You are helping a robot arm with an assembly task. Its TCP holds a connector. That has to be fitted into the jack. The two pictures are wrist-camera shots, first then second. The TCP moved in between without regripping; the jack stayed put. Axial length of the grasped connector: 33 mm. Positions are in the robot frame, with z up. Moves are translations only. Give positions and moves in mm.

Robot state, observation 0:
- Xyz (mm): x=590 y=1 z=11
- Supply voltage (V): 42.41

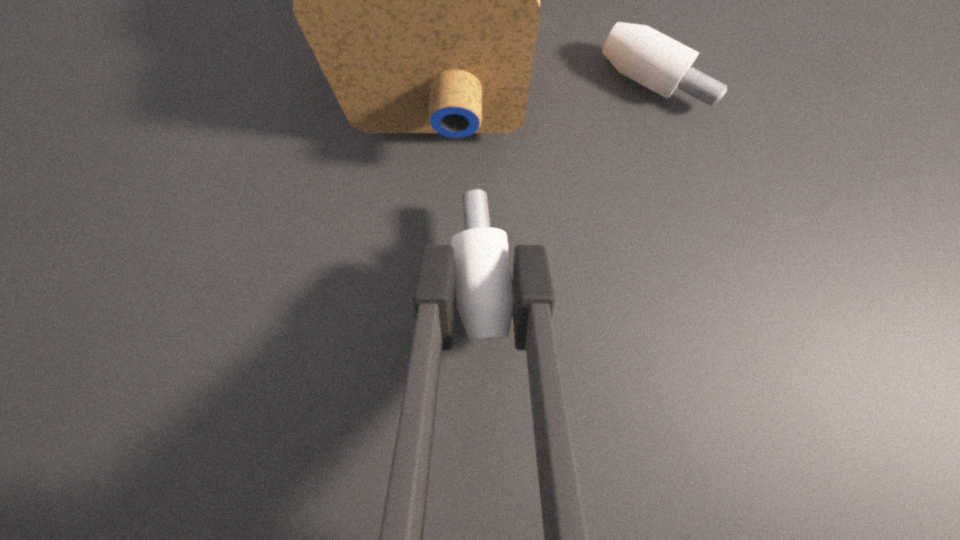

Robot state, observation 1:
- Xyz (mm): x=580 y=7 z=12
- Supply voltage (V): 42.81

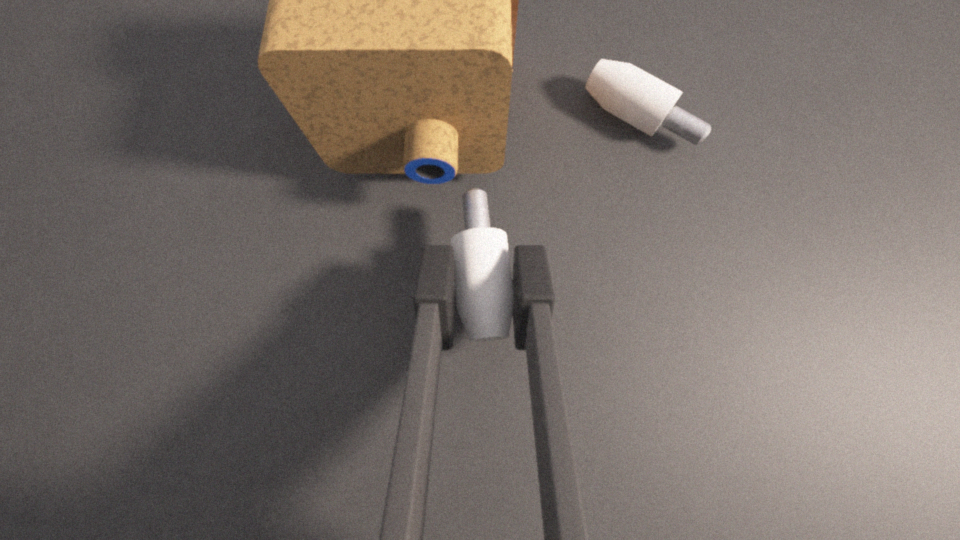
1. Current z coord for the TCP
12 mm

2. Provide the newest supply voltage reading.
42.81 V

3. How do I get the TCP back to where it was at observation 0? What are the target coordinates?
x=590 y=1 z=11
